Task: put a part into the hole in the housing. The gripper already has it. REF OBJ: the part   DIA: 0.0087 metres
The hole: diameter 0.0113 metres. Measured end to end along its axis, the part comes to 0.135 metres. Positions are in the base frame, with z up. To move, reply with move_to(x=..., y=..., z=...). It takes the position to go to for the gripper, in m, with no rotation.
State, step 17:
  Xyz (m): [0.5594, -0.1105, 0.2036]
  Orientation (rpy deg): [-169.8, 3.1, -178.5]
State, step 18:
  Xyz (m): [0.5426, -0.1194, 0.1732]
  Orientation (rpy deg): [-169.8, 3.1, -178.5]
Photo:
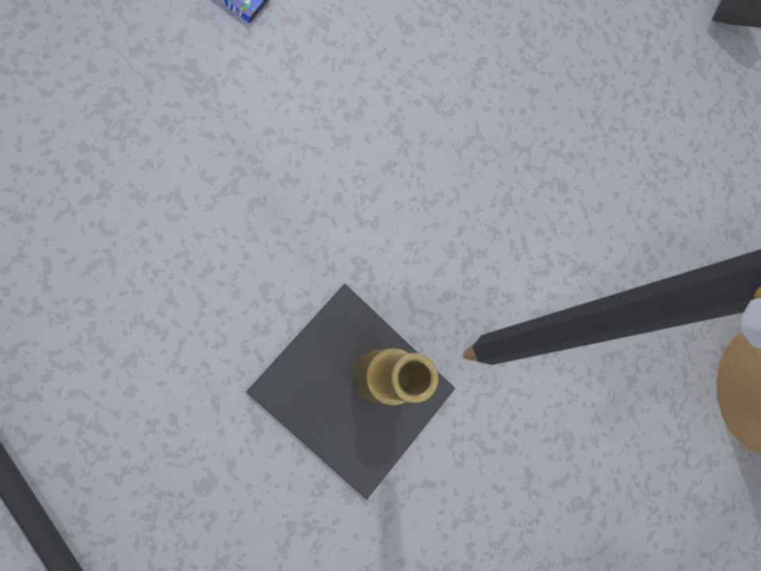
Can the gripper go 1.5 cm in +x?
move_to(x=0.5576, y=-0.1194, z=0.1732)
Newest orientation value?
[-169.8, 3.1, -178.5]
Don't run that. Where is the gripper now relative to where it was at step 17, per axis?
[-0.0168, -0.0089, -0.0304]
